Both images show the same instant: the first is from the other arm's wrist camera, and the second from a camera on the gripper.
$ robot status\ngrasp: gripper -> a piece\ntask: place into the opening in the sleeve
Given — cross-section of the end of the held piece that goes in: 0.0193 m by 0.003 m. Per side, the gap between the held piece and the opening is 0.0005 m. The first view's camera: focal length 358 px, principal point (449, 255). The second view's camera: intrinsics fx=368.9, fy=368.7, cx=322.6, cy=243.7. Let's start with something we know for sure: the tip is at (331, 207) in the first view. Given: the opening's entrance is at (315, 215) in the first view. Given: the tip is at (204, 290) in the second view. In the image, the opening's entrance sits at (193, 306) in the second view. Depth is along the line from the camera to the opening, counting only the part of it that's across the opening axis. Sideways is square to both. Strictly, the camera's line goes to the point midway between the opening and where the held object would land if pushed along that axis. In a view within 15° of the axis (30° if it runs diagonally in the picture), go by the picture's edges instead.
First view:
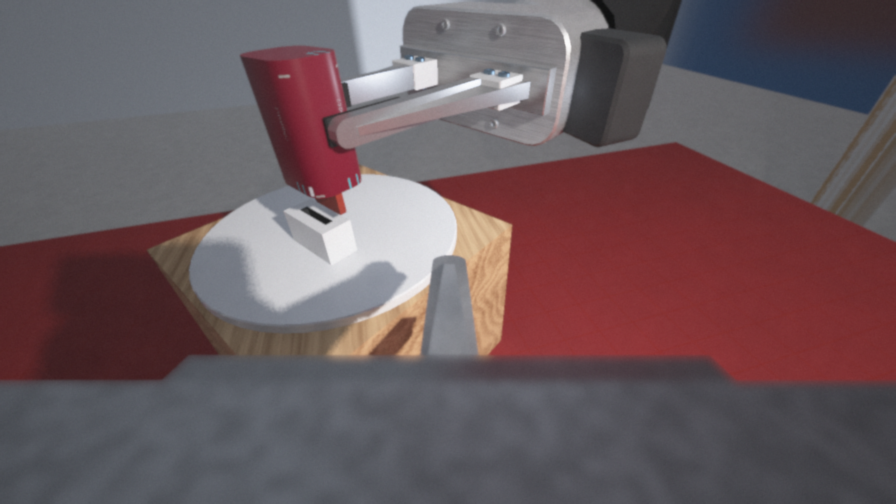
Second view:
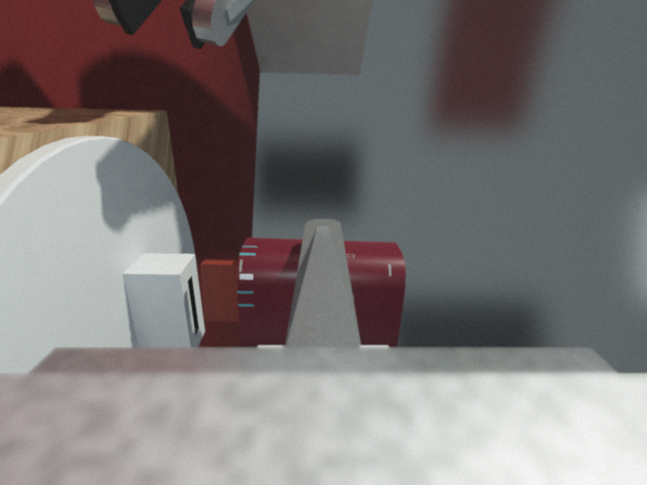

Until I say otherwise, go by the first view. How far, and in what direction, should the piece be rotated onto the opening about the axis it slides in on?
2 degrees counterclockwise
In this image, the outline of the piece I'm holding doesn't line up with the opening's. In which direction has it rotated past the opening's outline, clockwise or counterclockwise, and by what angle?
Clockwise, 2°.
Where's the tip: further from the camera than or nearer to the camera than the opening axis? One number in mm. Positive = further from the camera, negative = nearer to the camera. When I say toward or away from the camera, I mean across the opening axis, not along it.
-5.4
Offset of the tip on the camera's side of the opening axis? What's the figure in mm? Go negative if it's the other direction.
5.4
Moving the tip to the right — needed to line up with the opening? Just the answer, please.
No
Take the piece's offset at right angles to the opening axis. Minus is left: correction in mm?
-6.9 mm
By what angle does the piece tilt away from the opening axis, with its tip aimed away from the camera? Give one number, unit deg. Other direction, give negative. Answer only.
-1
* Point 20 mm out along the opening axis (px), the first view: (303, 173)
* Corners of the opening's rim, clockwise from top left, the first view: (299, 209), (307, 206), (333, 221), (325, 225)
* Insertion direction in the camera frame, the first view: [0.03, 0.79, 0.62]
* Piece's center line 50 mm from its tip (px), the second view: (368, 295)
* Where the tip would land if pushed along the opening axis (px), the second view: (186, 290)
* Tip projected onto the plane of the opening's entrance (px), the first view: (333, 217)
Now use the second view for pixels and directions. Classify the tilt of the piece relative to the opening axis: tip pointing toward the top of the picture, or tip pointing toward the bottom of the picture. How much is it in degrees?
Up, 1 degree
